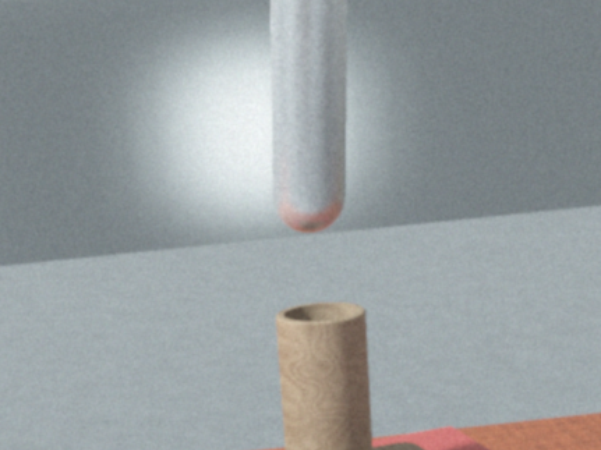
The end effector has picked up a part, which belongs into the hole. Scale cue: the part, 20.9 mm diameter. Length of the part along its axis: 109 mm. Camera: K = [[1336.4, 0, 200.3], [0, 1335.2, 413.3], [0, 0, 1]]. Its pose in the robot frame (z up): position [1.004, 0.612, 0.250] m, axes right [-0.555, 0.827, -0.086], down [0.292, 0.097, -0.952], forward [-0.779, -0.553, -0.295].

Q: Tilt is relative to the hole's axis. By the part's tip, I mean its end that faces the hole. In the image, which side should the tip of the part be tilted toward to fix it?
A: Right
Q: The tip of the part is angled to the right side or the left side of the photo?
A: It is angled to the left side.
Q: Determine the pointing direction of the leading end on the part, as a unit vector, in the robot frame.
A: [0.03, -0.05, -1.00]
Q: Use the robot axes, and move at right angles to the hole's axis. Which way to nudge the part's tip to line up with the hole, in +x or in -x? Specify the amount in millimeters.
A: 3.4 mm -x
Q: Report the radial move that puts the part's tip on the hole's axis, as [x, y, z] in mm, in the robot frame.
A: [-3.4, 0.2, 0.0]
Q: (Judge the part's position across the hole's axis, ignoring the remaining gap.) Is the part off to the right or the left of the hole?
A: It's off to the left.
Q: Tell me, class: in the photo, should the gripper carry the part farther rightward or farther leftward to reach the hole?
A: It should carry it farther rightward.
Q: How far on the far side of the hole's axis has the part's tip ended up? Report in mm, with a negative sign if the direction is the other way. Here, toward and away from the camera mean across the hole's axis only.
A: -2.9
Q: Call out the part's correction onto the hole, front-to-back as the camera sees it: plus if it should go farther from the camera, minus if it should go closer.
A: +2.9 mm
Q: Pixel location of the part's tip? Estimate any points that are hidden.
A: (309, 231)
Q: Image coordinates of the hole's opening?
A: (320, 312)
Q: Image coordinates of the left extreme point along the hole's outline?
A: (283, 314)
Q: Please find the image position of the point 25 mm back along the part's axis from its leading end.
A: (308, 144)
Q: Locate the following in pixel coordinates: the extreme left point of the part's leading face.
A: (301, 231)
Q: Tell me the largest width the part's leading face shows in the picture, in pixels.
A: 14
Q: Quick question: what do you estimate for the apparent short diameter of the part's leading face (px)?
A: 2
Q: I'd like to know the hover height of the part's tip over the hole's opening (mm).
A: 24.7
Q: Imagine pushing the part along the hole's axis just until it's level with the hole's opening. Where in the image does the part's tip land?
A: (314, 314)
